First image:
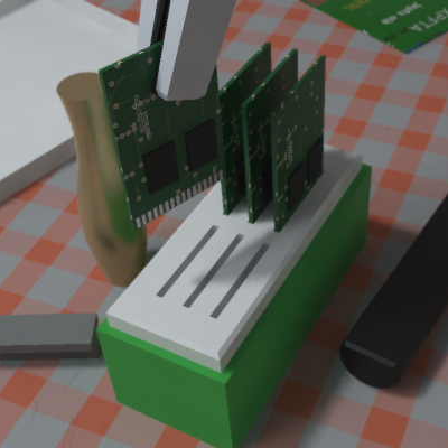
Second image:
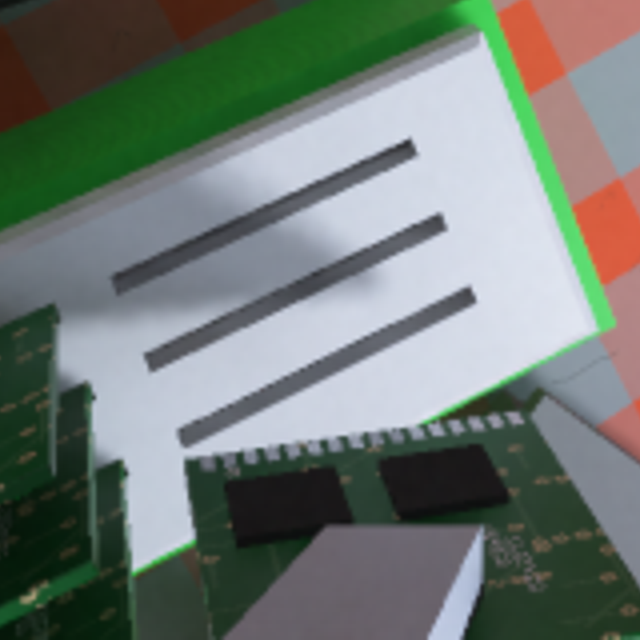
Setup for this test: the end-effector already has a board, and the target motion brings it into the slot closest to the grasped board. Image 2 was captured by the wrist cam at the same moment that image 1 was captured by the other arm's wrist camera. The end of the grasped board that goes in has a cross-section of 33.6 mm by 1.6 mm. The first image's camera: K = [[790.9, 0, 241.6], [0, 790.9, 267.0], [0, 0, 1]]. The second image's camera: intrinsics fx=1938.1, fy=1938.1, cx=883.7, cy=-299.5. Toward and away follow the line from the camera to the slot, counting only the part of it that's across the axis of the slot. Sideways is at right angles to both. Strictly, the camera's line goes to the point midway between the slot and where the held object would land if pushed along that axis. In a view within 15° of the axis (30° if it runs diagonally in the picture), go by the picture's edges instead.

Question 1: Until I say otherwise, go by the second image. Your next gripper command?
Twist the board 21° anticlockwise, as seen from its rear end. Then slide it straight in.
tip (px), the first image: [180, 202]
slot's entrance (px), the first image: [188, 259]
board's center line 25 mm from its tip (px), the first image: [170, 132]
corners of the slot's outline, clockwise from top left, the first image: [213, 224], [219, 226], [162, 297], [155, 295]
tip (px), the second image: [360, 440]
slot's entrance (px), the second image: [330, 364]
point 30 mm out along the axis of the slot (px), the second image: [369, 462]
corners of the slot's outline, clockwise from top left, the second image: [175, 430], [470, 284], [477, 302], [183, 449]
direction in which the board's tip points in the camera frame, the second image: [-0.39, -0.01, 0.92]
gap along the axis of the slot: 23.9 mm
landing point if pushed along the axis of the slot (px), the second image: [330, 364]
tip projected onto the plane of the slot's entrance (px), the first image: [188, 259]
